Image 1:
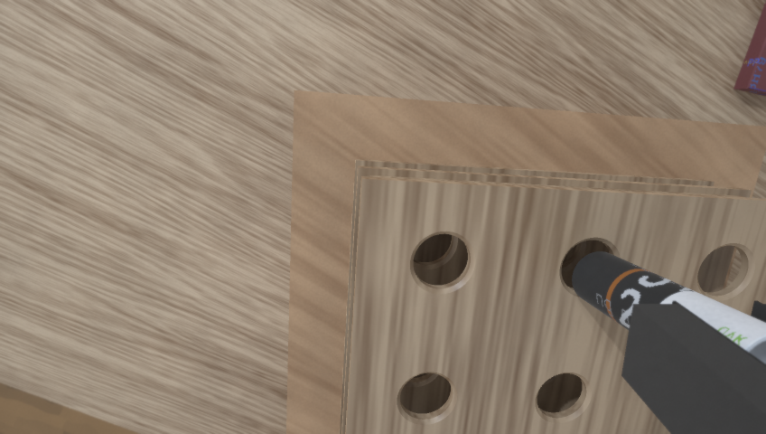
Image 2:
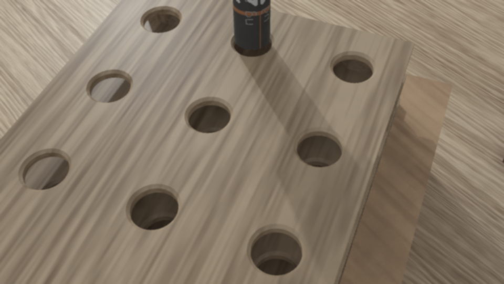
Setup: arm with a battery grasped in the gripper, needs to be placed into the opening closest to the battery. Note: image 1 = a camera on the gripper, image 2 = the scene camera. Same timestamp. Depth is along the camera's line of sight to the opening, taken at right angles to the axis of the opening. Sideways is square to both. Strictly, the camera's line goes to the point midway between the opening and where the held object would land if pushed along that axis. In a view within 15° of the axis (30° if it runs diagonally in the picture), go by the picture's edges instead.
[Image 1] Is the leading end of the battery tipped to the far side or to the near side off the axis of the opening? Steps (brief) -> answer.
If it were straight, the battery would be seen about 38° from end-on
It's seen about 36° from end-on
Its back end leans 38 - 36 = 2° to the near side, so its leading end points to the far side
So: far side
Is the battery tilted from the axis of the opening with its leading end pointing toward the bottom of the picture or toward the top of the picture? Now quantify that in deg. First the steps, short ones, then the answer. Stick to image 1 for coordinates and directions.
Leading end at (596, 276)
10 mm back along its center line: (619, 289)
If it were straight, that would be at (618, 292)
The difference has a component of 2.5 px toward the top of the picture
At about 4.08 px/mm, that's 2.5 / 4.08 = 0.6 mm
Its back end leans asin(0.6 / 10) = 3° that way, so its leading end points toward the bottom of the picture
So: 3 degrees down
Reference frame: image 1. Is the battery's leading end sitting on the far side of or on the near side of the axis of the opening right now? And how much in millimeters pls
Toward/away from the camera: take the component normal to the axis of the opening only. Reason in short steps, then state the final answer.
Image 1: leading end at (596, 276), opening at (590, 268)
Image 2: leading end at (252, 39), opening at (252, 41)
Let g be the gap along the axis, d the offset away from image 1's camera, and s the offset downward in image 1
s ≈ 1.0 mm
In image 1 it looks 2.4 mm out along the axis: 0.61 g + 0.79 d = 2.4
In image 2 it looks 1.0 mm out along the axis: 0.75 g - 0.53 d - 0.39 s = 1.0
Solving: g = 2.6 mm, d = 1.0 mm
So: 1.0 mm to the far side
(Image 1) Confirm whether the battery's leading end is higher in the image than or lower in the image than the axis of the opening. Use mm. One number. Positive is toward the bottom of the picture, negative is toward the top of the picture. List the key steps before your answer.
Leading end at (596, 276), opening at (590, 268)
Gap along the axis ≈ 2.6 mm
Pushed straight in, it lands at (590, 272)
Its miss has a component of 3.6 px toward the bottom of the picture
Scale that way ≈ 3.68 px/mm
Offset = 3.6 / 3.68 = 1.0 mm
So: 1.0
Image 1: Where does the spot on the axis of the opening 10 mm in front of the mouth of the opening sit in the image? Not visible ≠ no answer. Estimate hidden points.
(612, 282)
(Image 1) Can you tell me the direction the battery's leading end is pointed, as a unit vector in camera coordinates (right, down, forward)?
[-0.10, -0.19, 0.98]
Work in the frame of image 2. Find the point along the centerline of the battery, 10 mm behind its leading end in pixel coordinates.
(251, 18)
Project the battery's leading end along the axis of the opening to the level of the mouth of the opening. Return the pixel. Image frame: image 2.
(252, 44)
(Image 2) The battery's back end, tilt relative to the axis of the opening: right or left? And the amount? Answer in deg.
1 degree right
